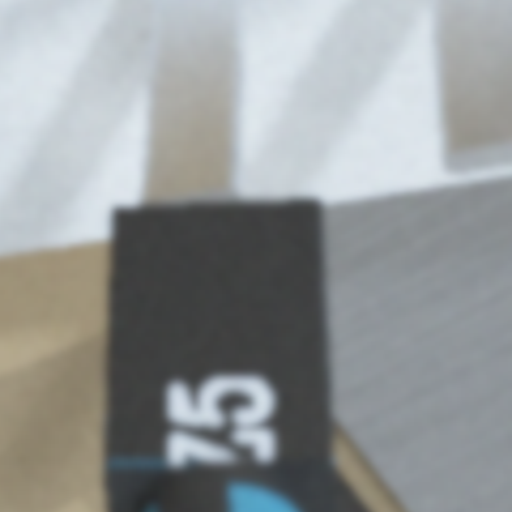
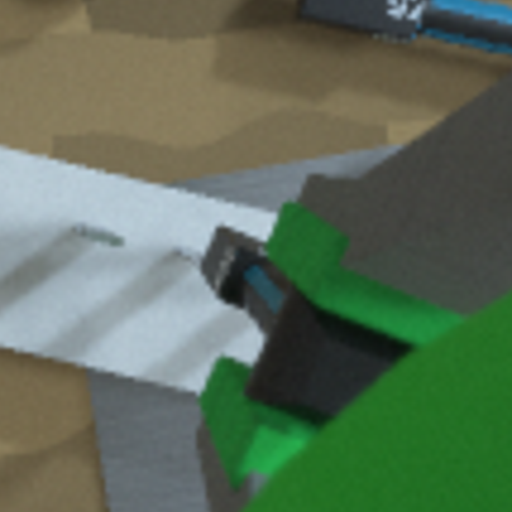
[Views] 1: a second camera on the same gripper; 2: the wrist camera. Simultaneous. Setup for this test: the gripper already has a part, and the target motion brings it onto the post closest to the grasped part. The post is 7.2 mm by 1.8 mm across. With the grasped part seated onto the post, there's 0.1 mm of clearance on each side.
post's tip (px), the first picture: x=189, y=206
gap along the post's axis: 9 mm
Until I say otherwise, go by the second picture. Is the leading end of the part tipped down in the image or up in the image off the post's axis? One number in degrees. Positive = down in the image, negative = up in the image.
-6
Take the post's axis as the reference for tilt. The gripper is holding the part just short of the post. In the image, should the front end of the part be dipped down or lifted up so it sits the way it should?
down
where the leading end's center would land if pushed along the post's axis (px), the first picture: x=220, y=177
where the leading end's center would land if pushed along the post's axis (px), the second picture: x=237, y=259
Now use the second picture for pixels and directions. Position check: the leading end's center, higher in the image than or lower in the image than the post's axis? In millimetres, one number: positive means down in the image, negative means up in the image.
-1
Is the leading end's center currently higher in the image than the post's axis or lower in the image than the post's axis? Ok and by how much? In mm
higher, 1 mm
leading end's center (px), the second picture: x=246, y=262
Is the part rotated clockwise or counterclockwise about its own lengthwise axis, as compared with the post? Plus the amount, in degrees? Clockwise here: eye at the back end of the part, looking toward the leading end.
clockwise, 8°
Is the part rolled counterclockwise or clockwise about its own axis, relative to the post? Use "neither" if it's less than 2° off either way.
clockwise
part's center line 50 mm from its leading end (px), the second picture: x=303, y=328
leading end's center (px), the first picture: x=218, y=249
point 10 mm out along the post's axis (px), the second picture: x=229, y=269
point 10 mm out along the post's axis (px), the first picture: x=185, y=289
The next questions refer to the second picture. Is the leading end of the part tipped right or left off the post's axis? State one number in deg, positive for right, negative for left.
1
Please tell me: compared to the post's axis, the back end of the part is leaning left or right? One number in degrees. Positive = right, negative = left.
-1
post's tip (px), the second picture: x=220, y=266
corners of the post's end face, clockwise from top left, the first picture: x=136, y=203, x=238, y=186, x=242, y=209, x=142, y=225
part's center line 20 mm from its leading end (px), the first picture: x=220, y=461
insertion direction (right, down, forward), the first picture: [0.04, -0.71, 0.70]
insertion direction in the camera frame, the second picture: [-0.02, -0.06, 1.00]
